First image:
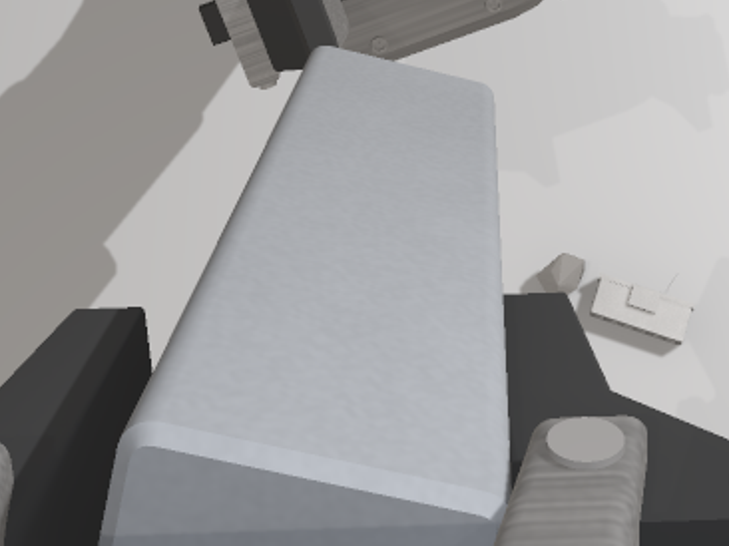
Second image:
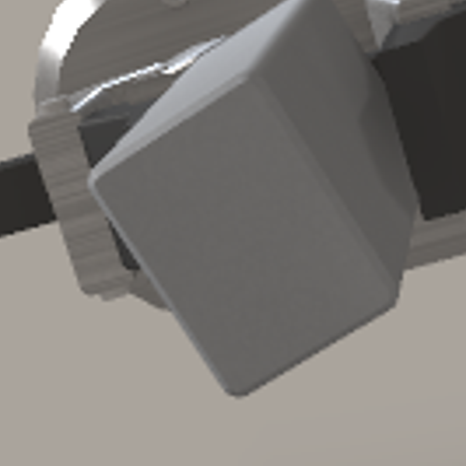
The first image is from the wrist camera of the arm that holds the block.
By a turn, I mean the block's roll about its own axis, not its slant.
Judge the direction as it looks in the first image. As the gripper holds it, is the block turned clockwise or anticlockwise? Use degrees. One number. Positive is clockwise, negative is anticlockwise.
16.3
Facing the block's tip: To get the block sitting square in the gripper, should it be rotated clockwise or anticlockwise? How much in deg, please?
Clockwise, 16.3°
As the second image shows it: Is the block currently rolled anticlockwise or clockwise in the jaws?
Anticlockwise
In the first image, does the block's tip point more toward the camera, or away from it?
Away
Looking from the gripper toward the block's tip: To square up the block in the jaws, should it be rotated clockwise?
No
